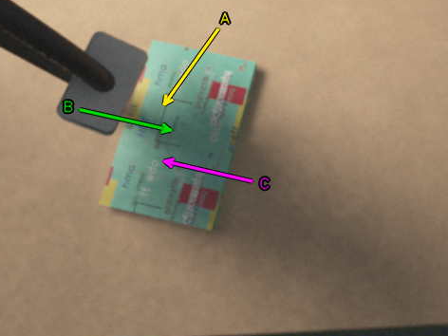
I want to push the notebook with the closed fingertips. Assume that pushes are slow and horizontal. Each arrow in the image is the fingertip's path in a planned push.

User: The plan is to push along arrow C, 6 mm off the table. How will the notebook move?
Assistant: It slides, and turns clockwise by about 30° (seen from above).
